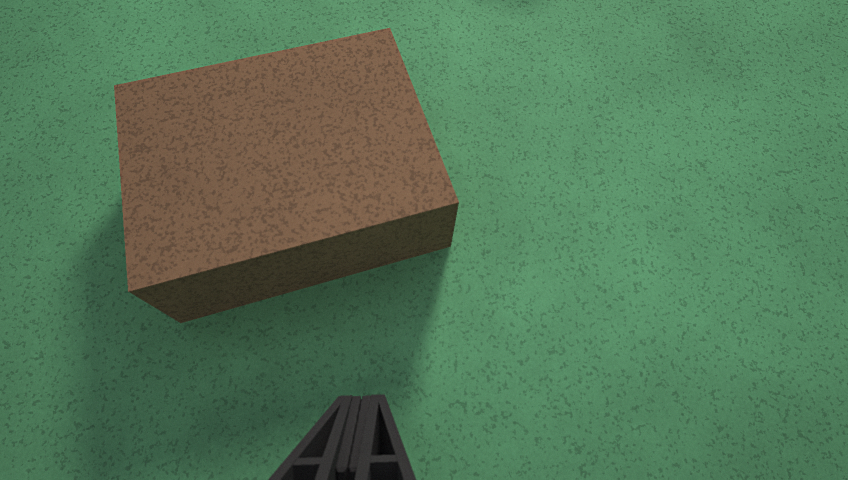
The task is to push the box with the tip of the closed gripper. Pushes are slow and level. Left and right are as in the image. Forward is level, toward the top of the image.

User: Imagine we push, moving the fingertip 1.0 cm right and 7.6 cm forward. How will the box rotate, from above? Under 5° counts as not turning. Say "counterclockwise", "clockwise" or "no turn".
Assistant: counterclockwise

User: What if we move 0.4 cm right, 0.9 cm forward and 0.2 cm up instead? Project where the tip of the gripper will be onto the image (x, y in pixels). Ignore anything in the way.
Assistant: [385, 385]
